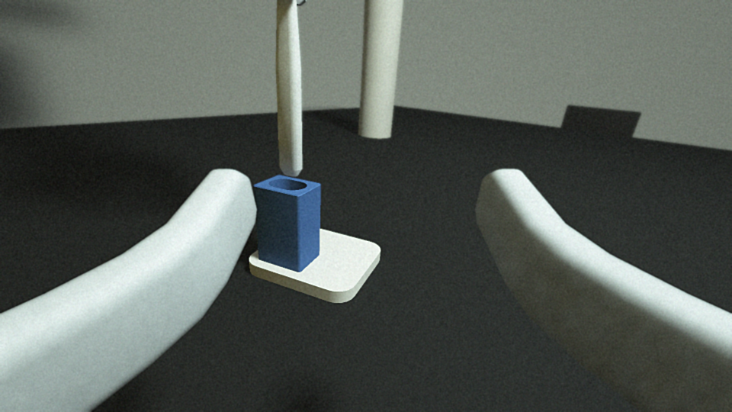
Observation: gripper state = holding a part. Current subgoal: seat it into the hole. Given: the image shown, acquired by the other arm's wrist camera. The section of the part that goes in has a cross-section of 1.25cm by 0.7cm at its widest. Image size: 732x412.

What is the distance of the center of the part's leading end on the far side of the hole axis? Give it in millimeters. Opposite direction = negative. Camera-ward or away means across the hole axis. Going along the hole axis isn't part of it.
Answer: +14.7

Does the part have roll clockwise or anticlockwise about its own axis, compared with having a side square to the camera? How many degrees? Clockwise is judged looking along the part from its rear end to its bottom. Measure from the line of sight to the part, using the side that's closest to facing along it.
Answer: 35° clockwise

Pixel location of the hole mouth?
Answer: (288, 184)

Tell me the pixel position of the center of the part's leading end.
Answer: (291, 174)

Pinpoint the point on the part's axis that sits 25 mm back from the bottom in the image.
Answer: (289, 126)

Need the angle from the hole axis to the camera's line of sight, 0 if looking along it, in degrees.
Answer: 71

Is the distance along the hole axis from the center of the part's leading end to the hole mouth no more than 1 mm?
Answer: Yes

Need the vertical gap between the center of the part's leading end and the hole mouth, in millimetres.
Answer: 0.2

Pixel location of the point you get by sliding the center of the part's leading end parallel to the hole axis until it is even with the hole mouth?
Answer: (291, 175)

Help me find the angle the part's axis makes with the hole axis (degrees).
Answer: 0
